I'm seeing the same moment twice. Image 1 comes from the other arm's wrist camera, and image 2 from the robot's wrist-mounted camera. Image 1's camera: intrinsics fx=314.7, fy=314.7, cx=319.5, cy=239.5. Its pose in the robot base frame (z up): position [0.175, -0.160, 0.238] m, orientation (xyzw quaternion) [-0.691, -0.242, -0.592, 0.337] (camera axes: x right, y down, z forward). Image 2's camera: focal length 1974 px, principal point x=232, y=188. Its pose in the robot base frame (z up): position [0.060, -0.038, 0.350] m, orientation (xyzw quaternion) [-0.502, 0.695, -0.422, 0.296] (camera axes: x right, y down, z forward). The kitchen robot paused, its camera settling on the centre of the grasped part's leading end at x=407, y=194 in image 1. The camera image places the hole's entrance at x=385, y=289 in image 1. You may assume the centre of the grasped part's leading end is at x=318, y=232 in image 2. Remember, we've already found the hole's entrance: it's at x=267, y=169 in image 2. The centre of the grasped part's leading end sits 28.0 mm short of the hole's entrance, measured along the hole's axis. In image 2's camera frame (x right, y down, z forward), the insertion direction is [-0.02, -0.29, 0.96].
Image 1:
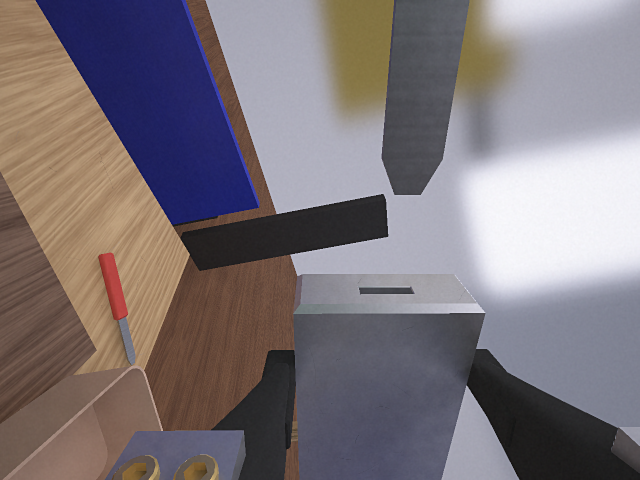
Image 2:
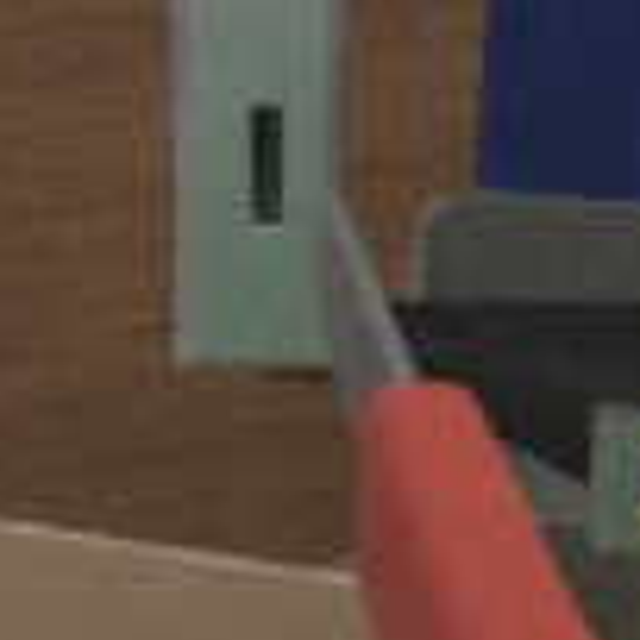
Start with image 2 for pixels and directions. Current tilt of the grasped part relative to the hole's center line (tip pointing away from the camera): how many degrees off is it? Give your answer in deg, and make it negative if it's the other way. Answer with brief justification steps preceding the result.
If it were straight, the grasped part would be seen about 18° from end-on
It's seen about 20° from end-on
Its tail end leans 20 - 18 = 2° further from the camera, so its tip points nearer to the camera
=> -2
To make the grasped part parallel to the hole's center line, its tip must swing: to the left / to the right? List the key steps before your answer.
Tip at x=318, y=232
50 mm back along its center line: x=398, y=447
If it were straight, that would be at x=362, y=440
The difference has a component of 34.2 px to the right
At about 13.5 px/mm, that's 34.2 / 13.5 = 2.5 mm
Its tail end leans asin(2.5 / 50) = 3° that way, so its tip points to the left
=> Right
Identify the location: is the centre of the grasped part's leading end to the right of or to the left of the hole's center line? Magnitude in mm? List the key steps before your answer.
Tip at x=318, y=232, hole at x=267, y=169
Gap along the axis ≈ 28.0 mm
Pushed straight in, it lands at x=301, y=155
Its miss has a component of 36.8 px to the right
Scale that way ≈ 8.93 px/mm
Offset = 36.8 / 8.93 = 4.1 mm
=> Right, 4.1 mm
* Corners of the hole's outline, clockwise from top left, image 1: x=358, y=286, x=410, y=286, x=413, y=293, x=360, y=293
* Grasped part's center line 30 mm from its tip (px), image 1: x=426, y=37
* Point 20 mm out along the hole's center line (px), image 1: x=392, y=221
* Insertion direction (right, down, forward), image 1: [0.00, 0.91, 0.41]
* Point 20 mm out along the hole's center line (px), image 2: x=275, y=223
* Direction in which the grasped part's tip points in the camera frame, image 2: [-0.08, -0.30, 0.95]
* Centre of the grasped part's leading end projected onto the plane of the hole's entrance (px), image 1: x=394, y=298
